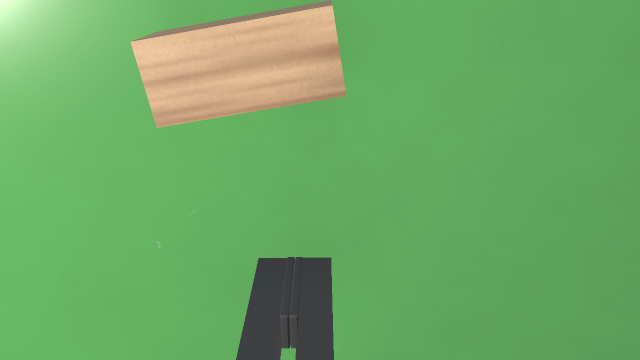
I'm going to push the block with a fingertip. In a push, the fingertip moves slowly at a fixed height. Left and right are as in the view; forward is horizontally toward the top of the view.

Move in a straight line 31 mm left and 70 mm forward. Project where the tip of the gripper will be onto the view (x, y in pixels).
[185, 65]

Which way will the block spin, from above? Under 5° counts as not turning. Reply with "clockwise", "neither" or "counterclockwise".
clockwise

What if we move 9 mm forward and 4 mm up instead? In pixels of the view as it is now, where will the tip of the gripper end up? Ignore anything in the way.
[294, 253]

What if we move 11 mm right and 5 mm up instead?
[326, 278]

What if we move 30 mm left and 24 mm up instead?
[190, 314]
